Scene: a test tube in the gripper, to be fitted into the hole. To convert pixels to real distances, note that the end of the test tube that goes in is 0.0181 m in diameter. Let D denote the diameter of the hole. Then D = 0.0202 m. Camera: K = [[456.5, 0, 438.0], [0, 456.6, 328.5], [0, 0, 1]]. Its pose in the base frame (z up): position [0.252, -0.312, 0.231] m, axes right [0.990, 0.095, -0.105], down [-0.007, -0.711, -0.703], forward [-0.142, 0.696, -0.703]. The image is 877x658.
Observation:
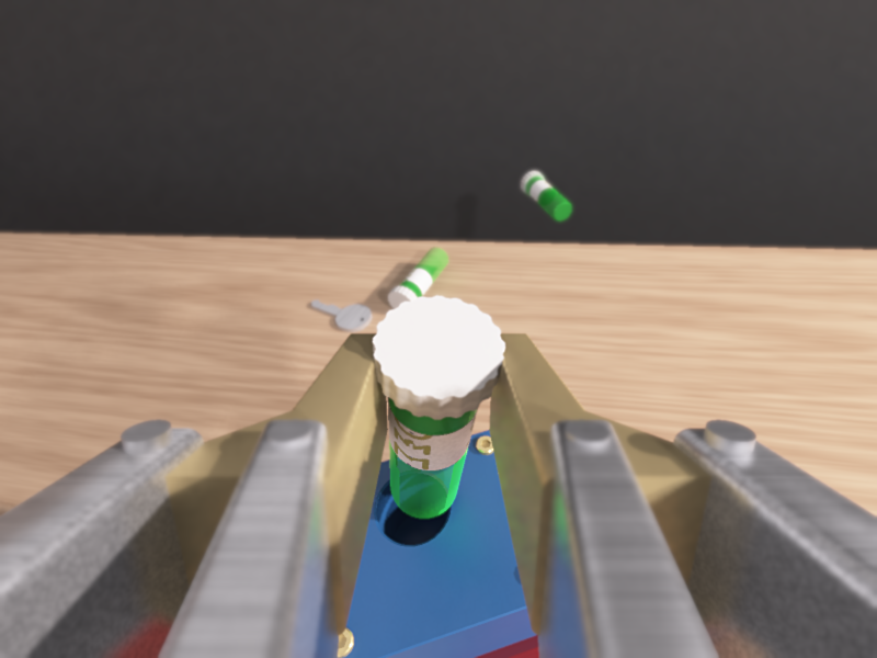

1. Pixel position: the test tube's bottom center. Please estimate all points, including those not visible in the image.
(423, 485)
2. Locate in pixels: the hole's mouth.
(412, 506)
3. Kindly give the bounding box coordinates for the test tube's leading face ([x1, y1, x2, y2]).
[394, 457, 453, 515]
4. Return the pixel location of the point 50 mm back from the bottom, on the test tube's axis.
(435, 380)
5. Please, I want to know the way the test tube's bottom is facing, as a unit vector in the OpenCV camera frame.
[-0.07, 0.66, 0.75]
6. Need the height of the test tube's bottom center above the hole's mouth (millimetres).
4.8 mm
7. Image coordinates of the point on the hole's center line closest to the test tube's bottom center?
(409, 498)
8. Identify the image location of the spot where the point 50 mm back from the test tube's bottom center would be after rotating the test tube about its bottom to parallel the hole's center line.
(391, 367)
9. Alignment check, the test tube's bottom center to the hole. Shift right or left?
Left
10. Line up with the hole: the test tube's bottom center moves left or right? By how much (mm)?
Left, 4.6 mm
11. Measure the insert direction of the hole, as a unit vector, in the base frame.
[0.00, 0.00, -1.00]
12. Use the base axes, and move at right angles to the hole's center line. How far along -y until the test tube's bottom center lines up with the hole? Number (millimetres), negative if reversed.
3.7
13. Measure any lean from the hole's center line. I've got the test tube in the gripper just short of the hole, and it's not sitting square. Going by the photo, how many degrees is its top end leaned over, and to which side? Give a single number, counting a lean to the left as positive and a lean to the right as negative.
-8°
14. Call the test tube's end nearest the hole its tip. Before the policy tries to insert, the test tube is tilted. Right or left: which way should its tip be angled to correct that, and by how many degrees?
Right, 8 degrees
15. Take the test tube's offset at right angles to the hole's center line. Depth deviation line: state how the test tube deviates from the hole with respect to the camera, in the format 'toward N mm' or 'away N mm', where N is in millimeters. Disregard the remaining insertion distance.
away 2.1 mm
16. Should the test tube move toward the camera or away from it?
toward
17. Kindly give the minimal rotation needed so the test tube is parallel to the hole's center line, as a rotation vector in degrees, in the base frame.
[-3, -10, 0]
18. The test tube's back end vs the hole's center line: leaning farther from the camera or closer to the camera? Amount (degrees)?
Closer, 7 deg
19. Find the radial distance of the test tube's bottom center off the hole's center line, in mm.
5.1 mm
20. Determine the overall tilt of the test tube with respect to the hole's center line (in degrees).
11 deg
